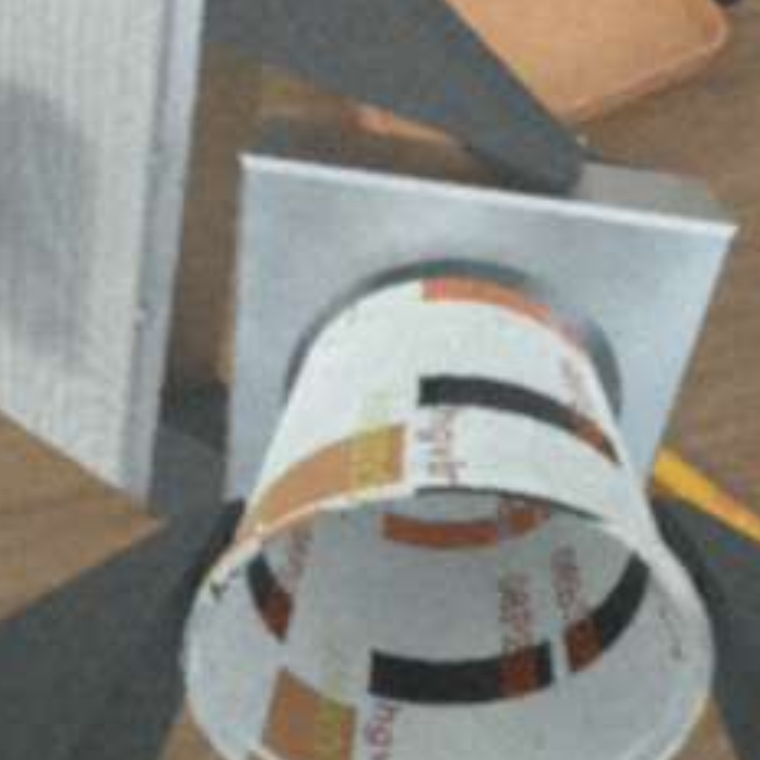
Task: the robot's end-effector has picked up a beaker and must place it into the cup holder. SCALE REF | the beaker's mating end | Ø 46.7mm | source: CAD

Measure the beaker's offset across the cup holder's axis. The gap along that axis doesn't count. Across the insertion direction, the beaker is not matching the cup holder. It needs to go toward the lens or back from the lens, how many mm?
Back from the lens, 3.4 mm.

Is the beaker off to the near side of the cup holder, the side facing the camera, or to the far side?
near

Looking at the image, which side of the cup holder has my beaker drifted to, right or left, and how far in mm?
Left, 0.8 mm

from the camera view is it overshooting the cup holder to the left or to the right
to the left

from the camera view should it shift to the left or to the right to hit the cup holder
to the right
